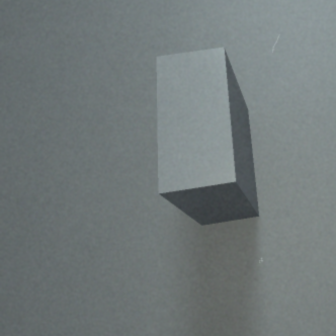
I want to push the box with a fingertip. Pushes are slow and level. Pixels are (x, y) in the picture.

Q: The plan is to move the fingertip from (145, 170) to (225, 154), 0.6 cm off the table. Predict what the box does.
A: It slides, and turns clockwise by about 25° (seen from above).
